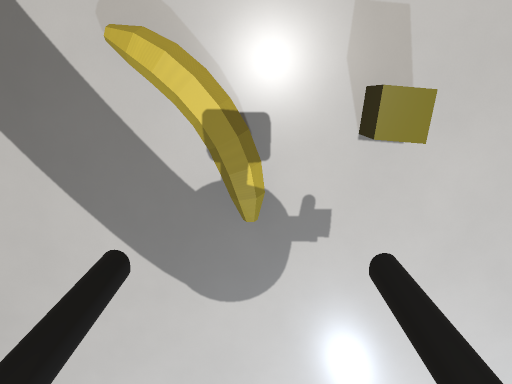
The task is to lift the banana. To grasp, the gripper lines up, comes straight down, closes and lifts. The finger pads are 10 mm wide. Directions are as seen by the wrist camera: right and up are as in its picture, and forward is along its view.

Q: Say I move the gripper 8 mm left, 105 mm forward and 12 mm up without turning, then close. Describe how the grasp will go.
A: It slips out of the fingers as they lift.

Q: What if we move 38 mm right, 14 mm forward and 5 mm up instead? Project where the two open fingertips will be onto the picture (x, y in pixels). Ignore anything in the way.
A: (259, 239) and (465, 242)

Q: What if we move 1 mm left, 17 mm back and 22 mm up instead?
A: (103, 187) and (387, 190)

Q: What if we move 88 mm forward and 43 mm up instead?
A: (190, 150) and (315, 152)

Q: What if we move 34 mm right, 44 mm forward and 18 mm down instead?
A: (249, 284) and (412, 286)

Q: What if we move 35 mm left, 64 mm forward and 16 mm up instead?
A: (107, 202) and (250, 204)
